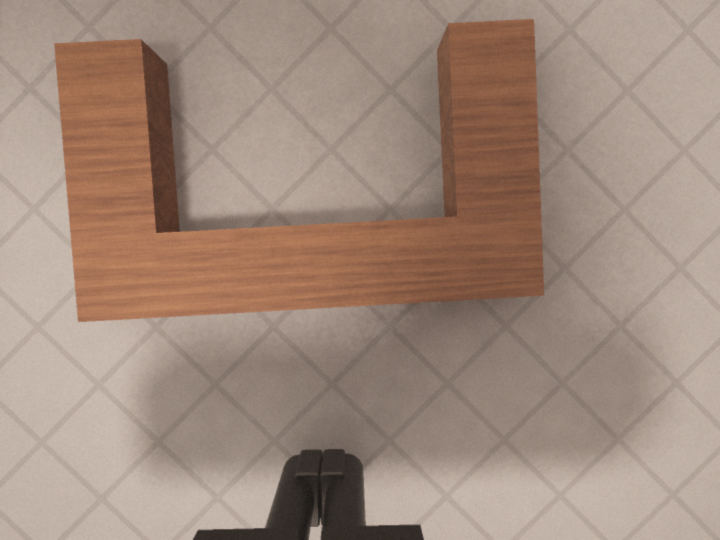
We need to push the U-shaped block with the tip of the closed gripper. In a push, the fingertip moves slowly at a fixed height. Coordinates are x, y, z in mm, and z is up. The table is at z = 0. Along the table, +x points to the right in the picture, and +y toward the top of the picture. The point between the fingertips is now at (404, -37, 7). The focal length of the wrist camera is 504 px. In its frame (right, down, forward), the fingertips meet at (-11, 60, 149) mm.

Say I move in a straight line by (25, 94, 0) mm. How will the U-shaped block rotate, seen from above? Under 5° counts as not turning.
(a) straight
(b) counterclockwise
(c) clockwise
b
